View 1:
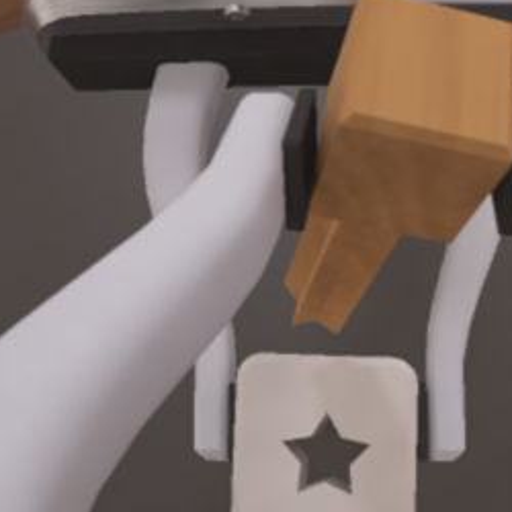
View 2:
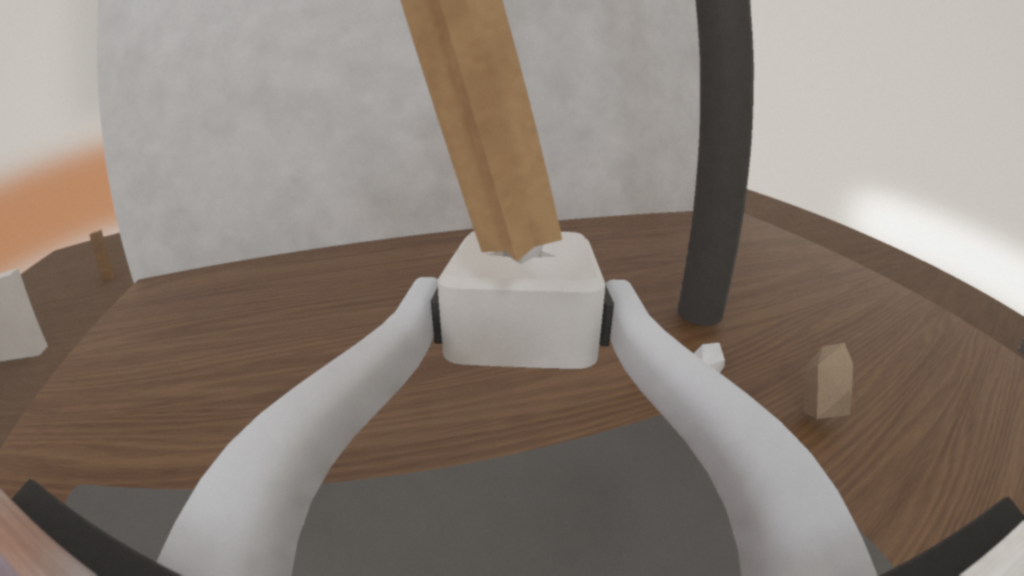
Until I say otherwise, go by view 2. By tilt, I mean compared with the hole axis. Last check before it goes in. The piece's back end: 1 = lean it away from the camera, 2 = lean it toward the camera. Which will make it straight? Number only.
1
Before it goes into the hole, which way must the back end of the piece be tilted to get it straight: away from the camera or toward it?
The back end must be tilted 11° away from the camera.
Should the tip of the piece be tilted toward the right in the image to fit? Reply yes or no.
no
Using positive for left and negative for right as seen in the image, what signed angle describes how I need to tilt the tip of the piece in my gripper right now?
14°
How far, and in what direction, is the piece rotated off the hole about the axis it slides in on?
6 degrees clockwise
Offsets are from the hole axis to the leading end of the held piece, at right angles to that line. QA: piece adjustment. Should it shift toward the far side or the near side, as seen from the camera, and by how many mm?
Far side, 26 mm
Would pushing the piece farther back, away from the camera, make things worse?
No
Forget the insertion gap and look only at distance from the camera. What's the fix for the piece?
Move it away from the camera.
